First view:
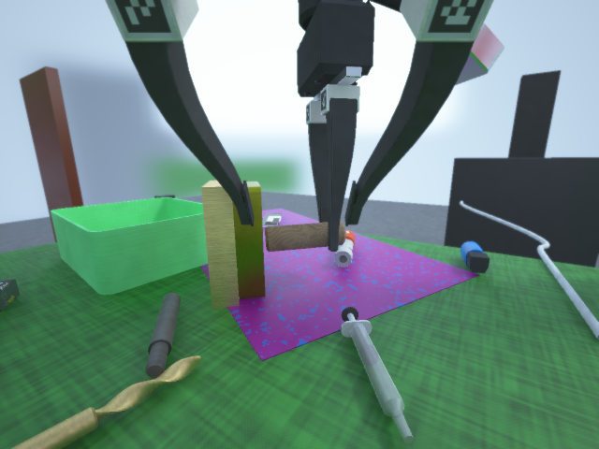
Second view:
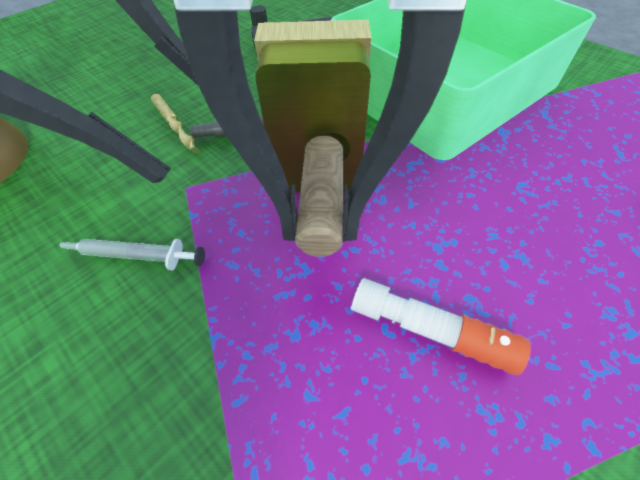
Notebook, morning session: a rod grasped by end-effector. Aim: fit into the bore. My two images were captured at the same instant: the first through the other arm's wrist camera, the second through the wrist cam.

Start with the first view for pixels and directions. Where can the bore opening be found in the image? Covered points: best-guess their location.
(260,242)
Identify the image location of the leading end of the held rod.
(265,239)
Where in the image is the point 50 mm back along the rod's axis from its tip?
(323,234)
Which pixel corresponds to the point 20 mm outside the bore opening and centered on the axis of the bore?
(284,240)
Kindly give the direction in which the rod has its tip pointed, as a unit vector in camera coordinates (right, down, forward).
[-0.99, 0.08, -0.14]
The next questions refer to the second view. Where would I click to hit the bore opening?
(330,149)
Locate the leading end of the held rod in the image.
(324,149)
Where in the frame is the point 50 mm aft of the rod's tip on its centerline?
(320,217)
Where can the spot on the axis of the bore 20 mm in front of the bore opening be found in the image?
(331,174)
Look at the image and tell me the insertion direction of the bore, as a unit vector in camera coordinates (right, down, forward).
[0.00, -0.82, 0.58]
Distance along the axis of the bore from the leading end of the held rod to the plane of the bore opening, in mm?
3.9 mm
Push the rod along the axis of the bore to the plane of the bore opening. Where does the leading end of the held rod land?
(324,144)
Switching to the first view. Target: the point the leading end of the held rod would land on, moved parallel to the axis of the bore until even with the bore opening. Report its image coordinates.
(260,239)
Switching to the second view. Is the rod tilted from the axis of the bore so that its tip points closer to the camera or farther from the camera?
Farther
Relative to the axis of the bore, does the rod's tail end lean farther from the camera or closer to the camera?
Closer
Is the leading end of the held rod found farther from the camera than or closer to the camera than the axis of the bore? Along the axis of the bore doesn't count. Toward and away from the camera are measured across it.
Closer
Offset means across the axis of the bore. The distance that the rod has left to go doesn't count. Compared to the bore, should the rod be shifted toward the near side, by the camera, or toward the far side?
Toward the far side, 3.4 mm.
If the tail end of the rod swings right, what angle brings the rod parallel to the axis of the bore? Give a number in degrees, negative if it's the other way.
2
